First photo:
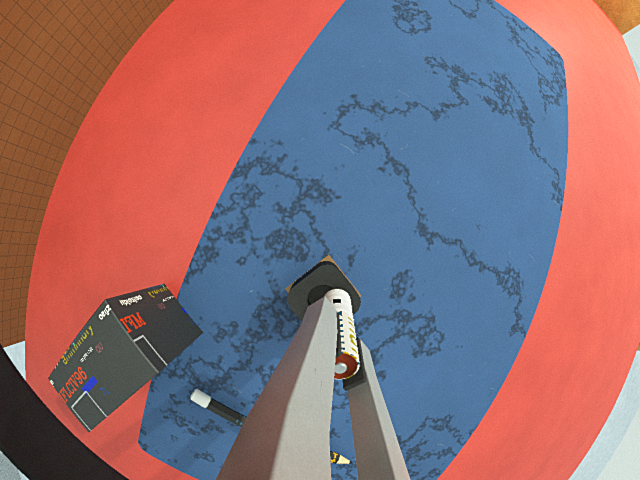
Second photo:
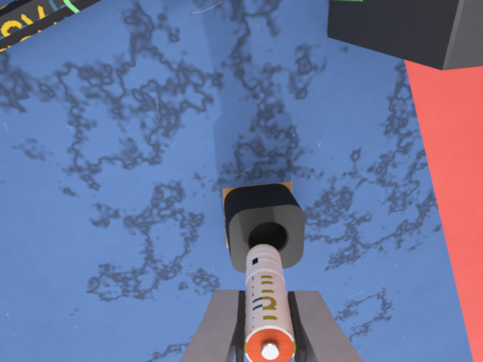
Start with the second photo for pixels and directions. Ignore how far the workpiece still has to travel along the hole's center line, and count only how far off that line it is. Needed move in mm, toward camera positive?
5.1 mm
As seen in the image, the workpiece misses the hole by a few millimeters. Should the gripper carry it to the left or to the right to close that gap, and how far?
To the right, 4.8 mm
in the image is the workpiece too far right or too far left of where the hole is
too far left
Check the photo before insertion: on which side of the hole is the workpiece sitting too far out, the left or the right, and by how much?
The left, 4.8 mm
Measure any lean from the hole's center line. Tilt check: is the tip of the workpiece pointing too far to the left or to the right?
right
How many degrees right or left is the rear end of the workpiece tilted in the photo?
7° left.
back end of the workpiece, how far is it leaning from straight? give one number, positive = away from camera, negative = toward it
-13°
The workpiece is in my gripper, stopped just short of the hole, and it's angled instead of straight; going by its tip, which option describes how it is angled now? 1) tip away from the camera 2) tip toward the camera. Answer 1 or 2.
1
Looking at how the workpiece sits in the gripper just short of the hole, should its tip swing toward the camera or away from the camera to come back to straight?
Its tip should swing 13° toward the camera.
